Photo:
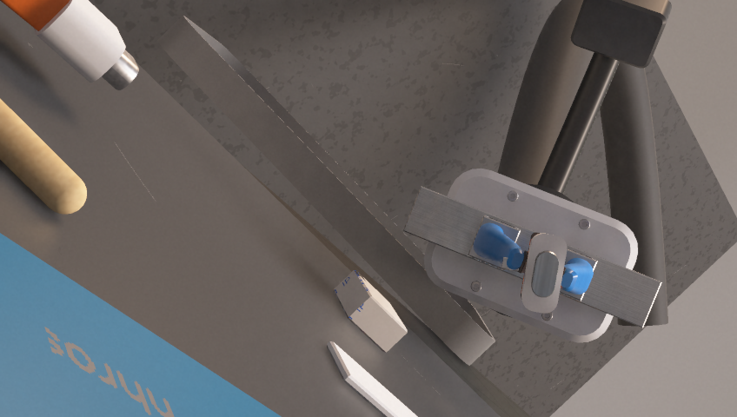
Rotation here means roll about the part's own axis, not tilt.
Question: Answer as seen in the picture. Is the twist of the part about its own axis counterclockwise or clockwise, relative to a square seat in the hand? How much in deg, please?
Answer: 12° counterclockwise
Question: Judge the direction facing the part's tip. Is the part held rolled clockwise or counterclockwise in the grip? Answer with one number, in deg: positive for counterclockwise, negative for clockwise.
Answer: 12
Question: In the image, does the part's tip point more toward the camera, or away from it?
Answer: toward
